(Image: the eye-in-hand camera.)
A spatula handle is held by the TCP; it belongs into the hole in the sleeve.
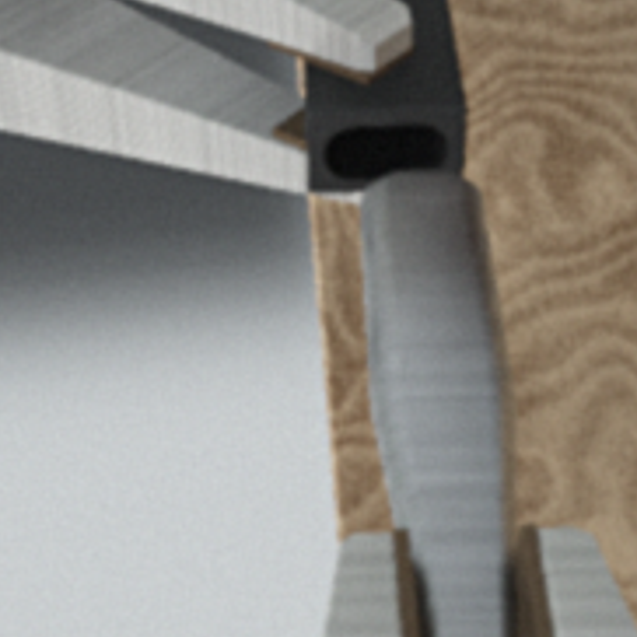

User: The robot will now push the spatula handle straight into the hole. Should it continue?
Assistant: No. Shift the spatula handle 0.0037 m to the left and 0.0012 m further from the camera. Then slide it straight in.
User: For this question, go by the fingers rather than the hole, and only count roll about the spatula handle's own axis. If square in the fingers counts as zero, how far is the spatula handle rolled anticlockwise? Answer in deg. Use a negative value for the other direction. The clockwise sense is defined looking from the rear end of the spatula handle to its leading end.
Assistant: 0
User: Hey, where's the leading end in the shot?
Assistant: (419, 184)
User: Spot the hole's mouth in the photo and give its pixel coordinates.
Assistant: (385, 152)
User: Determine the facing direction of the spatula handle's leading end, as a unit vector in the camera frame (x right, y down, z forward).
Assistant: [0.03, -0.72, 0.69]
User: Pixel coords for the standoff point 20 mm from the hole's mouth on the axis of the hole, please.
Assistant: (395, 247)
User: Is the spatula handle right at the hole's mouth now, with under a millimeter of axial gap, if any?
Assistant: No
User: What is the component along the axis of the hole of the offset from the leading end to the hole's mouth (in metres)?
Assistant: 0.0098 m
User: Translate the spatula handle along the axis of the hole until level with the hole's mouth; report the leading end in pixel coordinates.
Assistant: (413, 140)
